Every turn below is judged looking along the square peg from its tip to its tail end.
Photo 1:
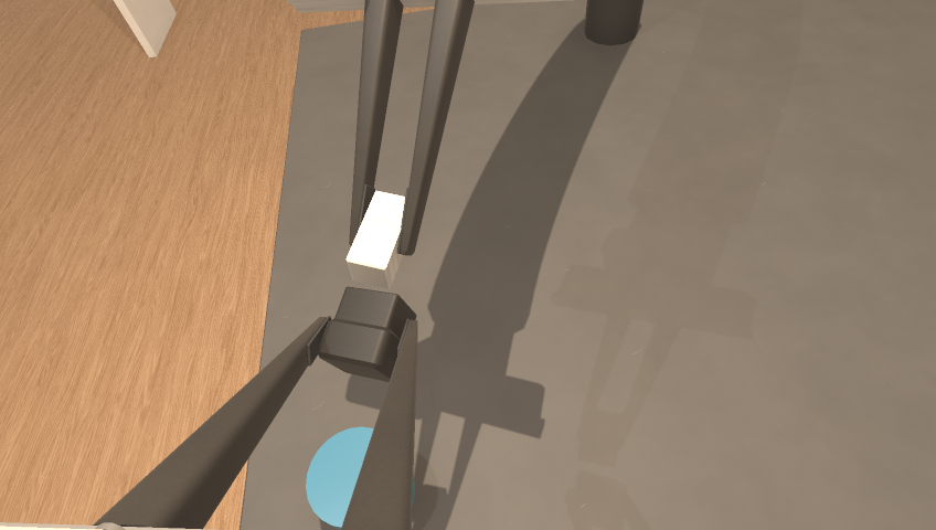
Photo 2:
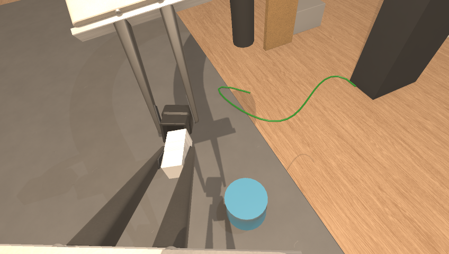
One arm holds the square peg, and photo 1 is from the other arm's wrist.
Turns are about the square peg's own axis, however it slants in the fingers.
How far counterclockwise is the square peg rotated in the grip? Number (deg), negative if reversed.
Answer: -13
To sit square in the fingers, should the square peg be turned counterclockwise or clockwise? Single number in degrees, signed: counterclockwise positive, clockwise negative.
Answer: 13
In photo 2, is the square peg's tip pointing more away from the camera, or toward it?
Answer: away
